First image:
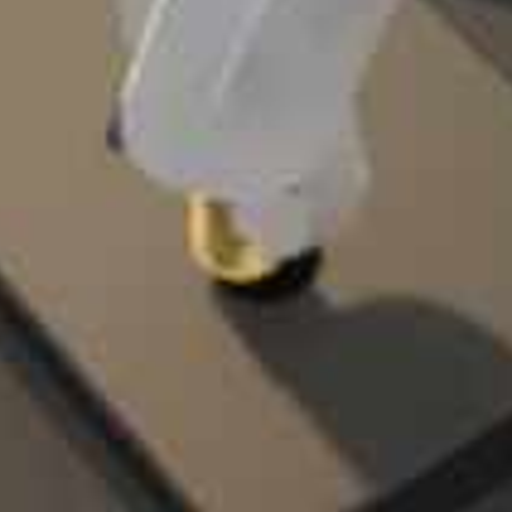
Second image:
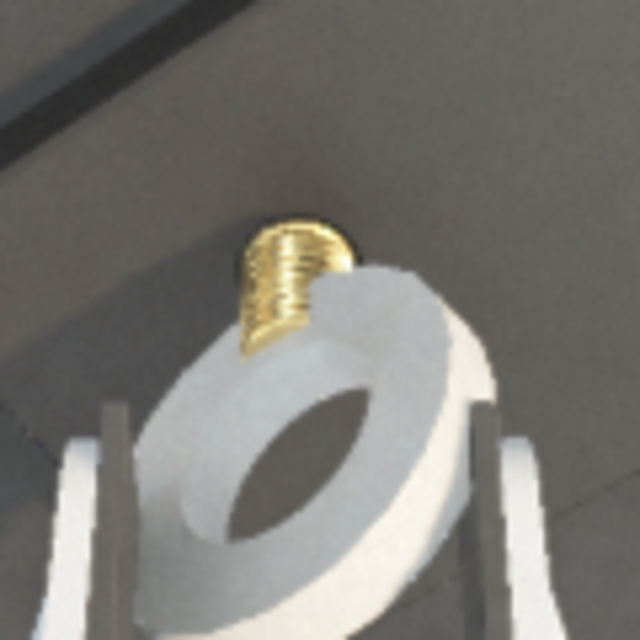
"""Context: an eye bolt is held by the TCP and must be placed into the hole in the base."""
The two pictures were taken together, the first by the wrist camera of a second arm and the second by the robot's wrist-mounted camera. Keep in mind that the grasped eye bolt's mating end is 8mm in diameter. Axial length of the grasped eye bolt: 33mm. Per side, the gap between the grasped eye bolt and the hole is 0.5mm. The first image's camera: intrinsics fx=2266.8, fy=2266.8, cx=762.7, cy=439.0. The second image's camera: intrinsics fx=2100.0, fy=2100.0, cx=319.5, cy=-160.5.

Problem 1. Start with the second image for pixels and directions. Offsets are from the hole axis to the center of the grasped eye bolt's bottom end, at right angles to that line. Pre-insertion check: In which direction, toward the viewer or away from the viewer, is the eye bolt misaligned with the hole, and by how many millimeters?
Toward the viewer, 2.0 mm

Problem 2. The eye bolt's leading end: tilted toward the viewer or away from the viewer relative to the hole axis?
toward

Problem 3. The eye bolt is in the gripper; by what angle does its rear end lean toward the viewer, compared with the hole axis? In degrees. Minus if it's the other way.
-9

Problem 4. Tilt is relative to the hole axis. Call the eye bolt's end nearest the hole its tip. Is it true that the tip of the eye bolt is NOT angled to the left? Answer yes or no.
no

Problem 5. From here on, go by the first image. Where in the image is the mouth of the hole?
(268, 260)

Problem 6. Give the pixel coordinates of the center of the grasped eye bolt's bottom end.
(239, 245)

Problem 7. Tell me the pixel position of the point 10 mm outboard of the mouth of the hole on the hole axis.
(248, 185)

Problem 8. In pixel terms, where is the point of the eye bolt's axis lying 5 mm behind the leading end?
(239, 206)

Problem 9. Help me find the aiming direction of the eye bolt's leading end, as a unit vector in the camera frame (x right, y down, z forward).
[-0.18, 0.58, 0.79]

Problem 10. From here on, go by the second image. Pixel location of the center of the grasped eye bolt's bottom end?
(298, 262)

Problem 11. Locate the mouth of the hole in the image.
(299, 271)

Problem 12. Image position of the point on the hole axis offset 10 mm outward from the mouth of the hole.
(293, 347)

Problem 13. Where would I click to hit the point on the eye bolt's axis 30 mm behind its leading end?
(296, 593)

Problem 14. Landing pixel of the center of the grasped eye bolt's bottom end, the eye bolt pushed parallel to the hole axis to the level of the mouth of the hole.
(299, 247)

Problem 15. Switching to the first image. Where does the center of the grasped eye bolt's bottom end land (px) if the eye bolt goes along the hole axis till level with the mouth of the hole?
(244, 261)

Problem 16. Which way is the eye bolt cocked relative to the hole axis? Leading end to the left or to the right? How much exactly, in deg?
left, 10°

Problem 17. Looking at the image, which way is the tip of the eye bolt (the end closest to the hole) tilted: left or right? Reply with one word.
left
